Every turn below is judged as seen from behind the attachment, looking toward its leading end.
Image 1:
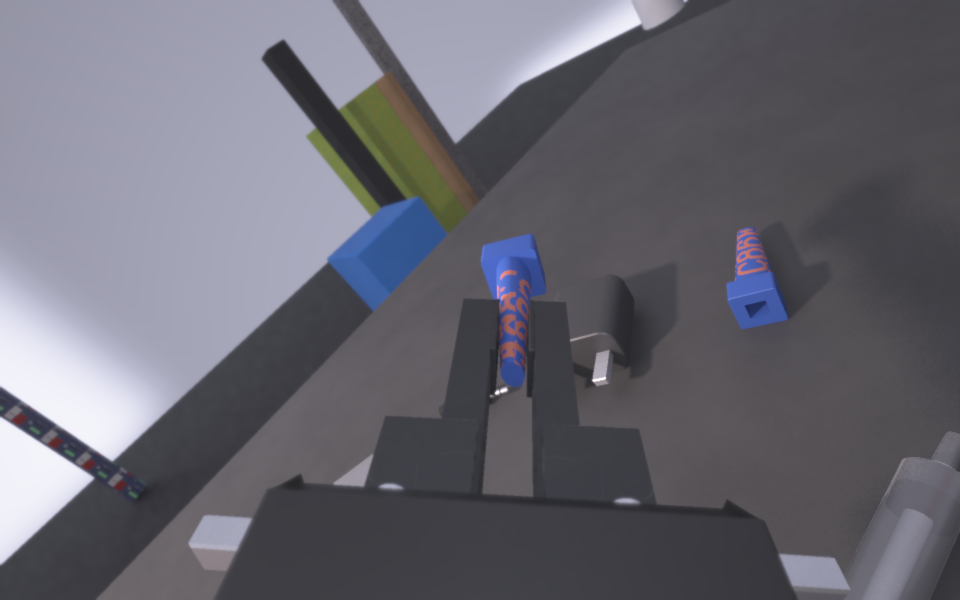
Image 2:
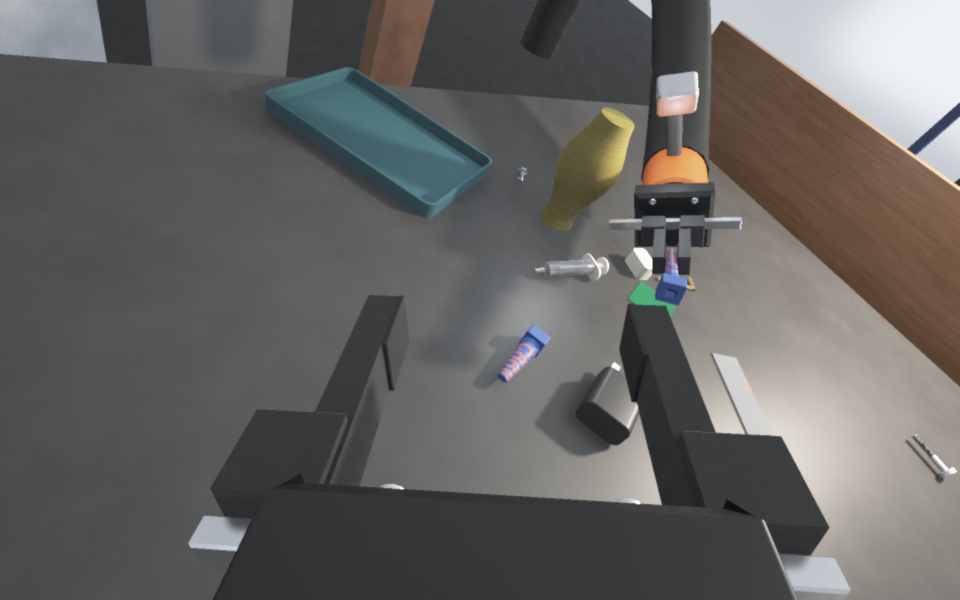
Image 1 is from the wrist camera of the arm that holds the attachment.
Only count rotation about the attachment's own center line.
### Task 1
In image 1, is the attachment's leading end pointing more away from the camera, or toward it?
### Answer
away

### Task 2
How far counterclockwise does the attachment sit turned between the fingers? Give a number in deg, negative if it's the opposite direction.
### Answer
17

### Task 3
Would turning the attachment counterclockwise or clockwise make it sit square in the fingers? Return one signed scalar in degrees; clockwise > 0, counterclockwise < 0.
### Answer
17
